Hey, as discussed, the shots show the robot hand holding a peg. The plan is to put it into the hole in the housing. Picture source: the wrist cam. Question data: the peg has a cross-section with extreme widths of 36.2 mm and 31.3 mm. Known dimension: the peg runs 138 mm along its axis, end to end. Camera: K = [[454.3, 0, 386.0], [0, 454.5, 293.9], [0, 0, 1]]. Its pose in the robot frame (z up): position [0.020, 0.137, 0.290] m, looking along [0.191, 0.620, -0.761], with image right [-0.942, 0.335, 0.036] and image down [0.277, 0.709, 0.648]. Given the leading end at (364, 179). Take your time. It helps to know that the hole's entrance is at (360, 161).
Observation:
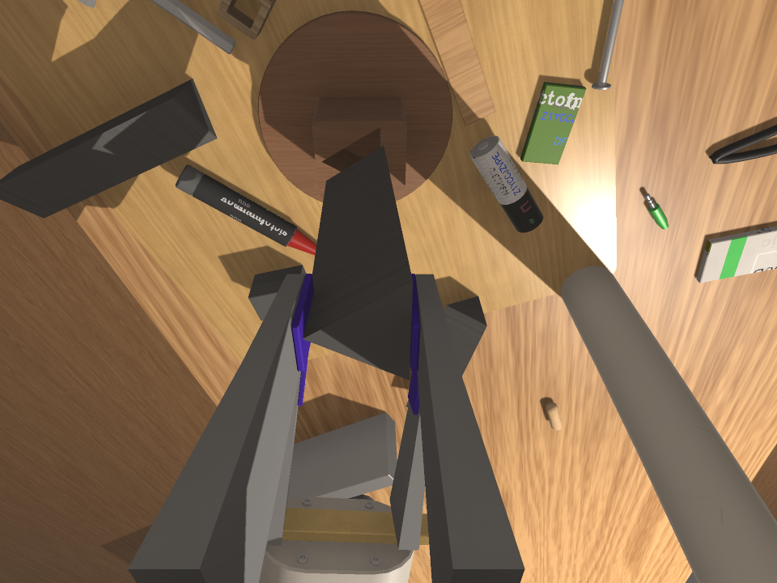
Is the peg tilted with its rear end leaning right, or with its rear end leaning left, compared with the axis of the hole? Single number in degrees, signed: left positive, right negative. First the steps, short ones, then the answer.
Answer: Leading end at (364, 179)
50 mm back along its center line: (367, 216)
If it were straight, that would be at (364, 229)
The difference has a component of 2.2 px right
At about 2.2 px/mm, that's 2.2 / 2.2 = 1.0 mm
Its rear end leans asin(1.0 / 50) = 1° that way, so its leading end points left
So: -1
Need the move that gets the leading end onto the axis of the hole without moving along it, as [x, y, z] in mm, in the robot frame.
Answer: [0.8, -4.1, 0.0]
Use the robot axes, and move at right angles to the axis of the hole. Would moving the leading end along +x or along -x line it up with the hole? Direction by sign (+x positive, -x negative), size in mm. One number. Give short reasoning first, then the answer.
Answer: Move right ≈ -2.2 mm, along [-0.93, 0.37, 0.00]
Move farther from the camera ≈ -3.6 mm, along [0.37, 0.93, 0.00]
x: -2.2 × -0.93 + -3.6 × 0.37 = 0.7 mm
So: 0.7
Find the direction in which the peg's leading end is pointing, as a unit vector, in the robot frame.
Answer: [0.07, 0.12, -0.99]
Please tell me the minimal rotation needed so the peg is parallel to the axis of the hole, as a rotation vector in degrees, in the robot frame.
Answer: [-7, 4, 0]
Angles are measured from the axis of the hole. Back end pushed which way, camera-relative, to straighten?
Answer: Away from the camera.
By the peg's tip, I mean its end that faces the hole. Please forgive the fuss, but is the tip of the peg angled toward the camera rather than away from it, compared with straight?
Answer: No
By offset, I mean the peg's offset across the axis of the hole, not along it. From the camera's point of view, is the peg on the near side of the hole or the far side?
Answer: The far side.
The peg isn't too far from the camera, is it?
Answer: Yes, it is.
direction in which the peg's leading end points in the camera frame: [-0.06, -0.54, 0.84]
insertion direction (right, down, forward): [-0.04, -0.65, 0.76]
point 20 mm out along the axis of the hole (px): (360, 177)
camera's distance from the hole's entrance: 26.8 cm
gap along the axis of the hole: 15.6 mm
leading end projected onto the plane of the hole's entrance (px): (364, 167)
